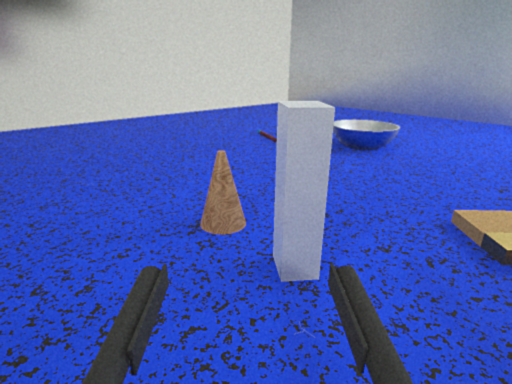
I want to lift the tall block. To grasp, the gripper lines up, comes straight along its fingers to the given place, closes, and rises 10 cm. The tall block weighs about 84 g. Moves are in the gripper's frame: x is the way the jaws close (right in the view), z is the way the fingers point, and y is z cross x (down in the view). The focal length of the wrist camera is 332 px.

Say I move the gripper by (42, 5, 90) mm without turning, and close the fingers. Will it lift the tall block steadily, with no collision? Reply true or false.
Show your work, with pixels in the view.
Open fingertips: (264, 199) and (361, 199)
Their height above the table: 52 mm
Way in: clear.
The fingers overlap it by 18 mm from their tips.
Width at the pads: 27 mm
Once gripped, the pads press on it head-on.
Weight: about 84 g
Center of mass: (299, 193)
The pads can hold that.
Answer: true

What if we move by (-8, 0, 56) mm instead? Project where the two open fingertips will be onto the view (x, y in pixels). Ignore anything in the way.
(175, 214) and (291, 214)

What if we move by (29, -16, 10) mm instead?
(242, 226) and (397, 227)
